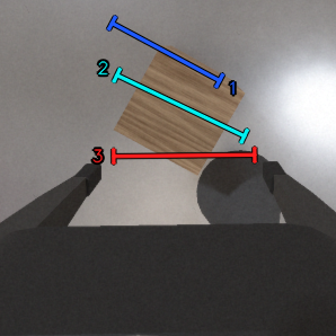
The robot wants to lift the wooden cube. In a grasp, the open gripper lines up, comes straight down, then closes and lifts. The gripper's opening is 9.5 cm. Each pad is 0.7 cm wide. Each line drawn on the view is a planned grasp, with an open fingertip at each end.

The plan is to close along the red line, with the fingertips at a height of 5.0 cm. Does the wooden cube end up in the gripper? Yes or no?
No
